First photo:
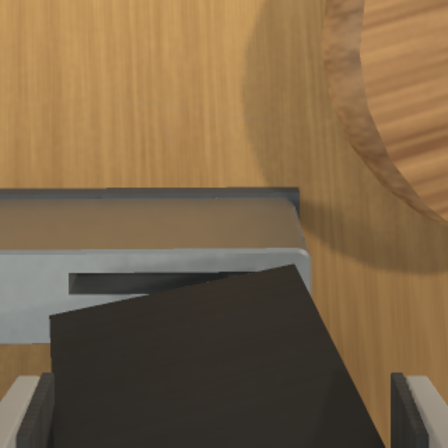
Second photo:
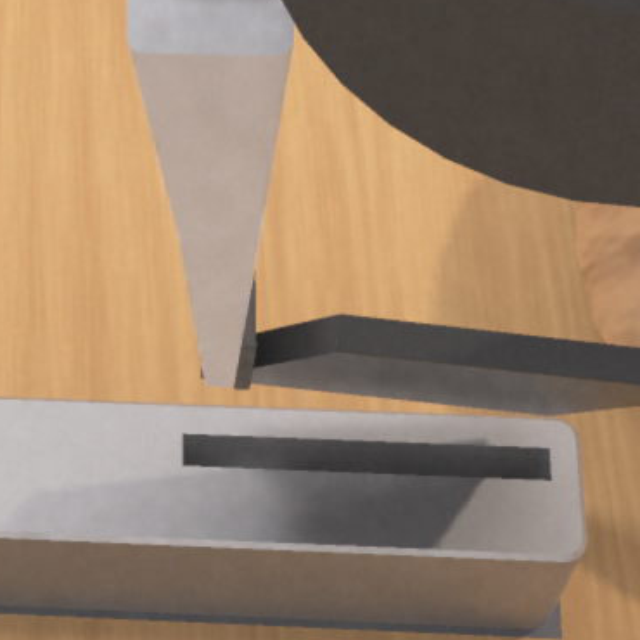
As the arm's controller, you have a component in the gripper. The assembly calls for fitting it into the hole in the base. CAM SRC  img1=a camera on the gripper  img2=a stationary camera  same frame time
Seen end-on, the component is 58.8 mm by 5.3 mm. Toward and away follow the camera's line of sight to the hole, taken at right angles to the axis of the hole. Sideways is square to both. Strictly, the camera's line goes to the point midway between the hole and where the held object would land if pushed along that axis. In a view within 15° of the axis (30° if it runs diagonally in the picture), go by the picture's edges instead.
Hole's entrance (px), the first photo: (181, 283)
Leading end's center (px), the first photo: (178, 295)
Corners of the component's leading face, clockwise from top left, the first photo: (49, 314), (294, 262), (292, 279), (50, 332)
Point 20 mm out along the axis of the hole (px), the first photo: (176, 330)
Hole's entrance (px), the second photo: (365, 456)
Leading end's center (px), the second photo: (377, 380)
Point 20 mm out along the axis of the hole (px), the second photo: (380, 408)
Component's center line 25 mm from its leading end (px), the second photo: (443, 370)
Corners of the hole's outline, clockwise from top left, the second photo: (182, 433), (549, 447), (551, 480), (182, 465)
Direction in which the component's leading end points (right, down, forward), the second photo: [-0.18, 0.15, 0.97]
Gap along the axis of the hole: 0.017 m
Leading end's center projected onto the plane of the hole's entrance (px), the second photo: (365, 422)
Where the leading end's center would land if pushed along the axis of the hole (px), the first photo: (181, 259)

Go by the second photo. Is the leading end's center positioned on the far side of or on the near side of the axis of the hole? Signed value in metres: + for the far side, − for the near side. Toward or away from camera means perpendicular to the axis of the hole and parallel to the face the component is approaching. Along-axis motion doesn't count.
0.006

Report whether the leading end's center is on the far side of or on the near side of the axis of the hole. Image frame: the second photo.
Far side

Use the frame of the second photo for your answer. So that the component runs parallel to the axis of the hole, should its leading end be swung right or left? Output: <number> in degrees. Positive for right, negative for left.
21

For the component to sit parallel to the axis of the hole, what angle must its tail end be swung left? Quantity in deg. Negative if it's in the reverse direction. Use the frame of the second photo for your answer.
21

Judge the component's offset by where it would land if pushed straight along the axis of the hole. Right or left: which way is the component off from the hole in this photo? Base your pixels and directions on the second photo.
It's off to the left.

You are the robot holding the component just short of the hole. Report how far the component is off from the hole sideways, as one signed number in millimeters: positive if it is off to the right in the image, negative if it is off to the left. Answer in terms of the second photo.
-2 mm

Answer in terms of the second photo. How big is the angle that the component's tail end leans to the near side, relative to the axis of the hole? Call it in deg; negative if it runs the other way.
14

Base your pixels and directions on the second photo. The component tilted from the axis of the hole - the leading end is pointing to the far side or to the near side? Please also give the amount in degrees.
14° to the far side

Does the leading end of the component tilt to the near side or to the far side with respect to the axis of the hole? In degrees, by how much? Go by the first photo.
18° to the near side

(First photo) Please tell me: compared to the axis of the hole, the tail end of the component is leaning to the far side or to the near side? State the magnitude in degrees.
18° to the far side
